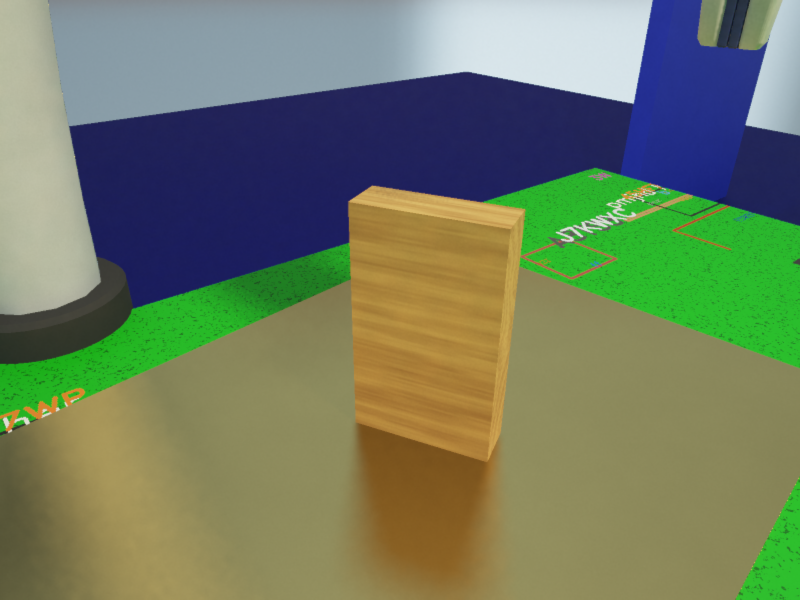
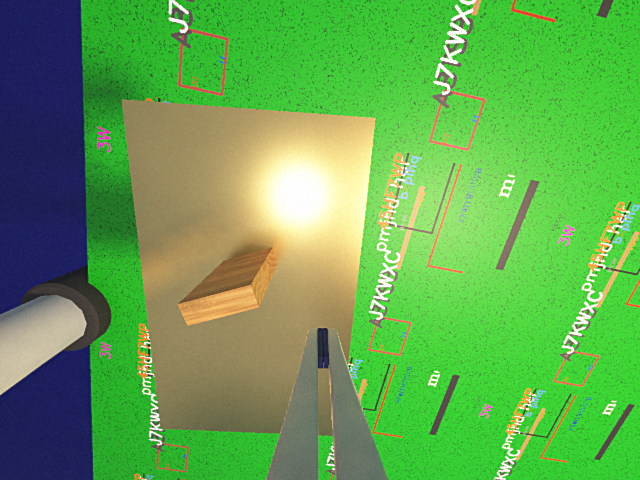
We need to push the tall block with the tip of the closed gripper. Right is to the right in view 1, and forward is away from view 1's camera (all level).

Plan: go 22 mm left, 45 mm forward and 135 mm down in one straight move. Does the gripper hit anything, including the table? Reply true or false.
false
